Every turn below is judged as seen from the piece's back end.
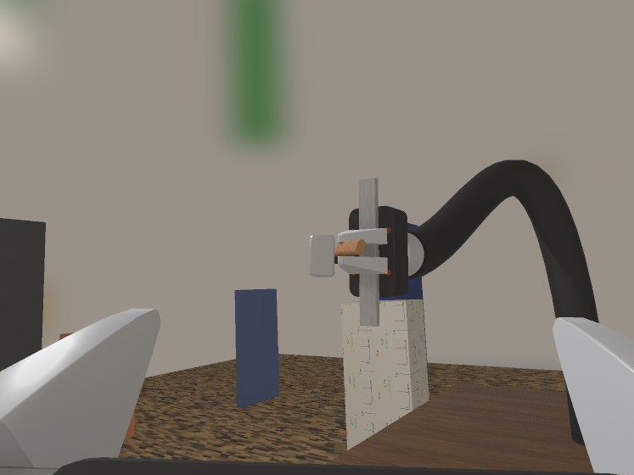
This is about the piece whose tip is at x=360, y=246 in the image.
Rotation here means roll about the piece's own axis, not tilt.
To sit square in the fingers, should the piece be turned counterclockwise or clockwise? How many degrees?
Clockwise, 25°
